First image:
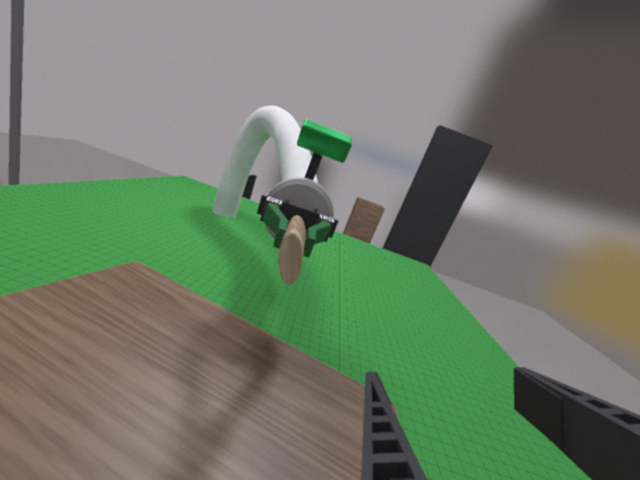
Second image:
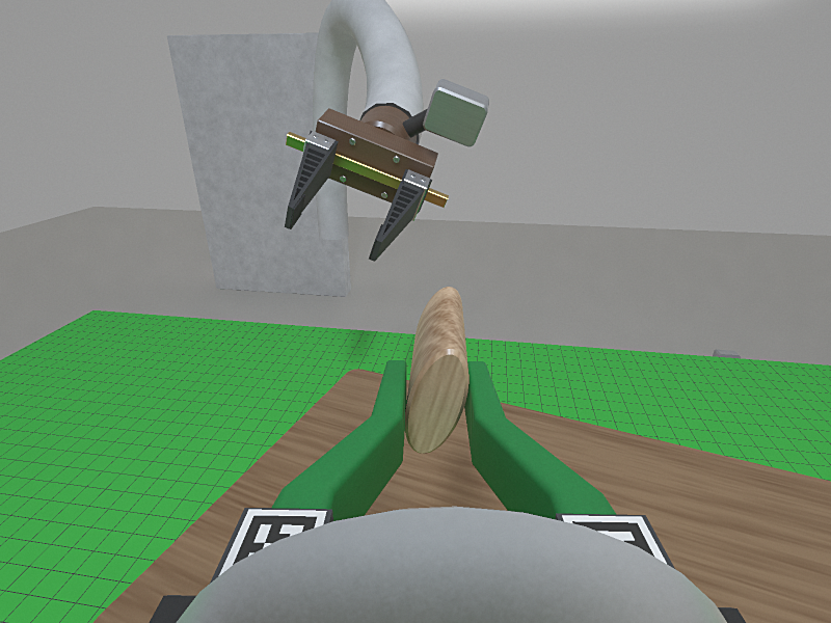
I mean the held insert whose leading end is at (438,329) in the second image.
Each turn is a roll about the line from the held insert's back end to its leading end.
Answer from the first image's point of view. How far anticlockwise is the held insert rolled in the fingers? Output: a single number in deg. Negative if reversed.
+14
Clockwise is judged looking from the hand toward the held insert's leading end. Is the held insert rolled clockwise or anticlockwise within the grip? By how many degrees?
14° clockwise
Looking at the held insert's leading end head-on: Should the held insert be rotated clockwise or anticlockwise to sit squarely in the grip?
Clockwise
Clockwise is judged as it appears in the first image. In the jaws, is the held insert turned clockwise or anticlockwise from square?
Anticlockwise
